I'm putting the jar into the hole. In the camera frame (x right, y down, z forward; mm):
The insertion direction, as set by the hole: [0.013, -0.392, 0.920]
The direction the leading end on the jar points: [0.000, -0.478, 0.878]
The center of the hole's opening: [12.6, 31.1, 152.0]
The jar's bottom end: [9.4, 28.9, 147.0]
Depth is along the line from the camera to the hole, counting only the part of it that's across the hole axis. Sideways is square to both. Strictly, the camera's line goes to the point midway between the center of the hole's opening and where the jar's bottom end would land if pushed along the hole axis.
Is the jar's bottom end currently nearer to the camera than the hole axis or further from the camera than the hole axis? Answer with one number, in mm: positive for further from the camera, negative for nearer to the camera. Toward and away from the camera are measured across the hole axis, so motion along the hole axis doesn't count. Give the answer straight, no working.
-4.3
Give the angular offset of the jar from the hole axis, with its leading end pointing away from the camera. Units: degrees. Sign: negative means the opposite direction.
-5.5
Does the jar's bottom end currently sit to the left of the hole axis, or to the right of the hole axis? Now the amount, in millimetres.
Left, 2.7 mm
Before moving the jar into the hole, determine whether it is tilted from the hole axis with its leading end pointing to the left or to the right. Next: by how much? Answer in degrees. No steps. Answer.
Left, 0.1°
